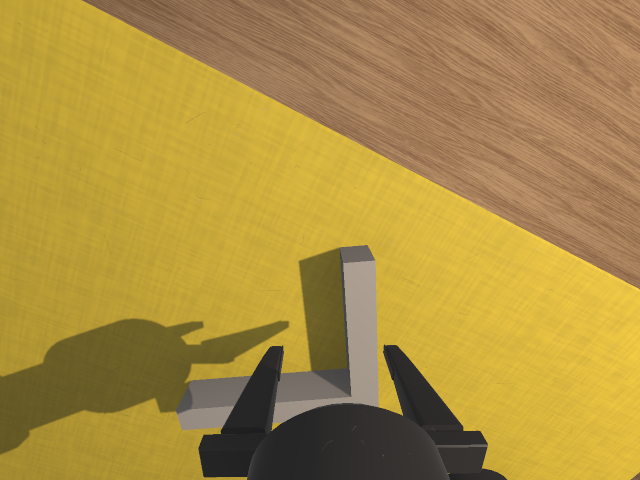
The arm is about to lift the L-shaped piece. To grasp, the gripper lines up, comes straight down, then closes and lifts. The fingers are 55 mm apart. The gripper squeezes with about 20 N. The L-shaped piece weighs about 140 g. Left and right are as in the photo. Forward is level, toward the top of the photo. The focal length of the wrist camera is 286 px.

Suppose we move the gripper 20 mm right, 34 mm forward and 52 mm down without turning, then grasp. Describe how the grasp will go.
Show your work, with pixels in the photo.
Open fingertips: (318, 256) and (398, 256)
Their height above the table: 11 mm
Way in: clear.
The fingers overlap it by 18 mm from their tips.
Width at the pads: 19 mm
Once gripped, the pads press on it head-on.
Weight: about 140 g
Center of mass: (311, 367), 96 mm horizontally from the middle of where it's gripped
The pads can hold that.
Answer: It's held firmly, and lifts cleanly.

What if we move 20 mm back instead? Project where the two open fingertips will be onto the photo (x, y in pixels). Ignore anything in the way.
(285, 378) and (380, 377)

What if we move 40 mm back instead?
(286, 404) and (378, 403)
